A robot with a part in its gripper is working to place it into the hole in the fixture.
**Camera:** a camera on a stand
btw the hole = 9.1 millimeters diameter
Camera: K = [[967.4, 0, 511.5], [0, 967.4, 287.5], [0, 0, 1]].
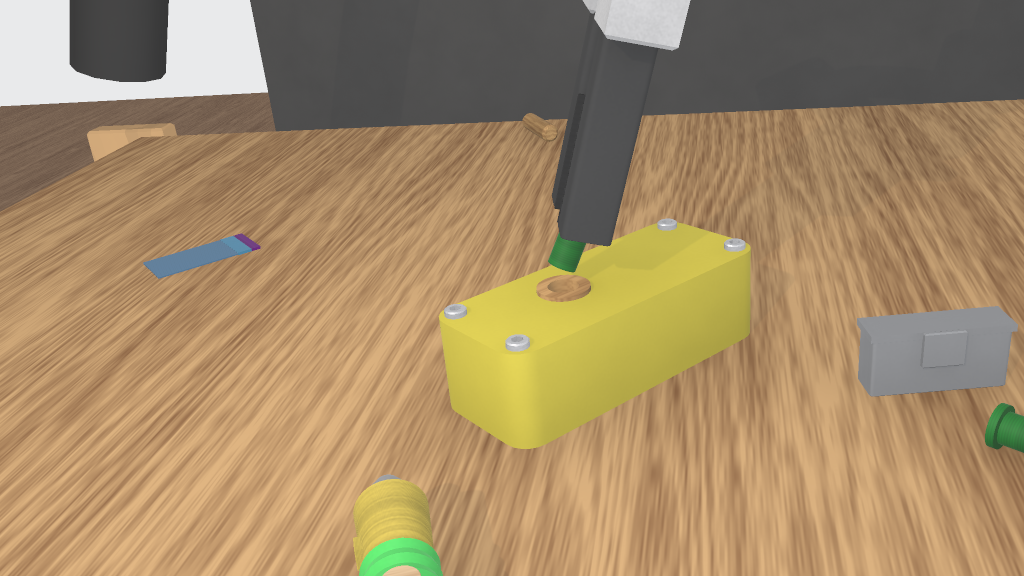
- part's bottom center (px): x=561, y=266
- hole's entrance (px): x=563, y=285
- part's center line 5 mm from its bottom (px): x=567, y=250
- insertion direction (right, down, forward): [0.09, 0.91, 0.41]
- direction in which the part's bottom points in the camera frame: [-0.34, 0.90, 0.25]
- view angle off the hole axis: 66 degrees
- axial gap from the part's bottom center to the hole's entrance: 0.55 cm
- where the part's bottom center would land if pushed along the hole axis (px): x=562, y=283
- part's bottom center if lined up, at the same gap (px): x=562, y=268
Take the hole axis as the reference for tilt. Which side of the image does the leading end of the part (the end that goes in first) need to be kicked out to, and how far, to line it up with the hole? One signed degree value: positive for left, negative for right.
-25°
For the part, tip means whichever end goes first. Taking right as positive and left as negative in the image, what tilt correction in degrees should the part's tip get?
25°
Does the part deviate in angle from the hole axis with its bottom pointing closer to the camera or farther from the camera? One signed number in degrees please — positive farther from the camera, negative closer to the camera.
-9
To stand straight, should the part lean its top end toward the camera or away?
toward
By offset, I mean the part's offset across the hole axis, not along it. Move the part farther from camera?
No
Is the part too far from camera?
Yes
